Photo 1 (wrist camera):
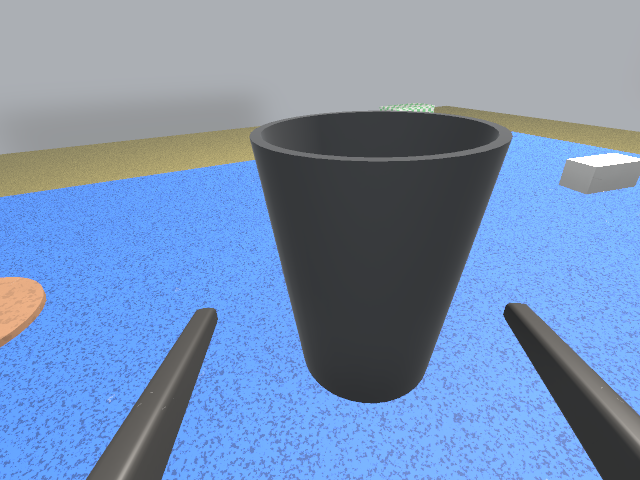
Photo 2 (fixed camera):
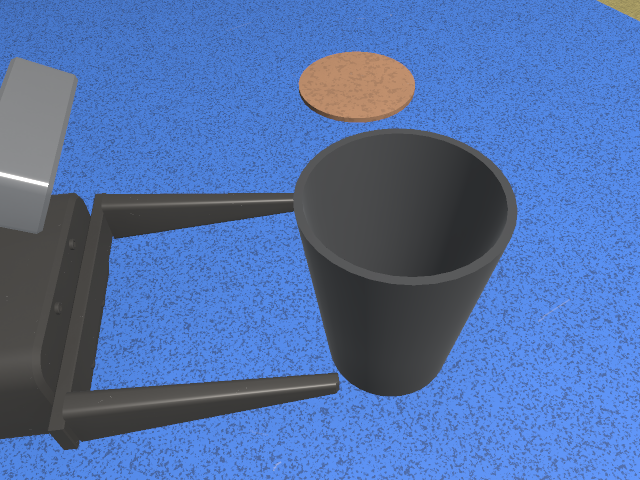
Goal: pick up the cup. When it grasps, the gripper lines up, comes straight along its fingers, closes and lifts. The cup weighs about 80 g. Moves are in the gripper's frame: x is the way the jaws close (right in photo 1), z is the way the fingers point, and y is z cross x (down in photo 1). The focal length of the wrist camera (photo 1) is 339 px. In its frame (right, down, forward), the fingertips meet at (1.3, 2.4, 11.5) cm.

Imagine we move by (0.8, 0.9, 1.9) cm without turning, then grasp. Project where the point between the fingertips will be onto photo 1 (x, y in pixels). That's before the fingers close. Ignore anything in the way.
(375, 298)

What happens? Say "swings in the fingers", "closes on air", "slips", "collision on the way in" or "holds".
holds

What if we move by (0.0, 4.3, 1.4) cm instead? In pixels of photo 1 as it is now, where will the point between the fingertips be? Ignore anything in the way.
(353, 367)

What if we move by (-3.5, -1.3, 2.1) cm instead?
(261, 249)
